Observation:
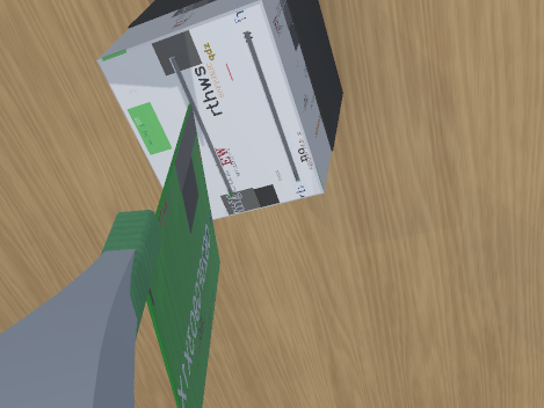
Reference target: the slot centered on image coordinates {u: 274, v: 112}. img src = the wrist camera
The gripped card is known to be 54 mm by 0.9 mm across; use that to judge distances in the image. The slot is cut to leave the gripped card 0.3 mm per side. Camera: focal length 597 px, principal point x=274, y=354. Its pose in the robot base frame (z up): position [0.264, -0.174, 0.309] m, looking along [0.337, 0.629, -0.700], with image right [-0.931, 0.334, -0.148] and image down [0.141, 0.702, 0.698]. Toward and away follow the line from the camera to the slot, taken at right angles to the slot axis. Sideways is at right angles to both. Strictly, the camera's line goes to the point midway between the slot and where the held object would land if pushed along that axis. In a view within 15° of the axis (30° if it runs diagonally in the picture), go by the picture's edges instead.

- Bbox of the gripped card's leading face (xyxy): [189, 108, 219, 258]
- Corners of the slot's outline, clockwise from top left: x=244, y=35, x=248, y=33, x=299, y=178, x=295, y=179
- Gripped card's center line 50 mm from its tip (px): x=189, y=280
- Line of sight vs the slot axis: 24.3 deg
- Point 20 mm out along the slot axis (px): x=265, y=137
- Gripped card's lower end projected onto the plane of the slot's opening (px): x=231, y=133

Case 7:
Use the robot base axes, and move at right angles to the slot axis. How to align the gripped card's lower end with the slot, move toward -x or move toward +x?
-x

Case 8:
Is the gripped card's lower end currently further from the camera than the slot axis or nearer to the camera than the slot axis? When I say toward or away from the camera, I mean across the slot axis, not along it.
Further

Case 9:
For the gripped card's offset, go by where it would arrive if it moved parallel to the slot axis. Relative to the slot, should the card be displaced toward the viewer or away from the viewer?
Toward the viewer

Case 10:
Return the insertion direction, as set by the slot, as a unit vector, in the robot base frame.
[0.00, 0.00, -1.00]

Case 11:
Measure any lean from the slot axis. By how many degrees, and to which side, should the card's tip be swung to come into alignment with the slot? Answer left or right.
6.7 degrees, right

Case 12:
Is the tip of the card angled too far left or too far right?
Too far left

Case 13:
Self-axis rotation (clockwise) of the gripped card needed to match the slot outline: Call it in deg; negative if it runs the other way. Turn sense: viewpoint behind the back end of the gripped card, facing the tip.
-14.3

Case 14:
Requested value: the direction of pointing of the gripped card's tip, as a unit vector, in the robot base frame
[0.16, 0.00, -0.99]

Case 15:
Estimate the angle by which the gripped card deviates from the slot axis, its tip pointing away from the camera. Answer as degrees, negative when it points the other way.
+6.1

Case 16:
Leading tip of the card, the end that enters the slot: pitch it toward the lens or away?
Toward the lens

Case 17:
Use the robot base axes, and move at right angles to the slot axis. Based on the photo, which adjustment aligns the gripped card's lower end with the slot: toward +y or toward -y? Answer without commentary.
-y
